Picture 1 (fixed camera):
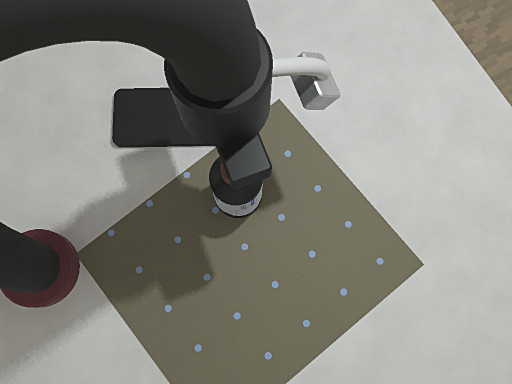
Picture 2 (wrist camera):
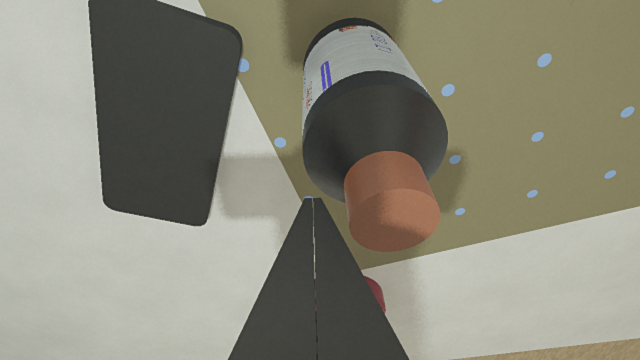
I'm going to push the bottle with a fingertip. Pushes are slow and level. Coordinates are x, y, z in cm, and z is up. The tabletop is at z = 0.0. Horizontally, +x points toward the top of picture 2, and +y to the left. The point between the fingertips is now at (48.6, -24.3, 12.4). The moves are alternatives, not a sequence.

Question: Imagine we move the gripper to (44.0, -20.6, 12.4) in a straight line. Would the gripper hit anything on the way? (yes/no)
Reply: no

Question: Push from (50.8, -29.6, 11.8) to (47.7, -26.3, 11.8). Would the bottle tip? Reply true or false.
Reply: true
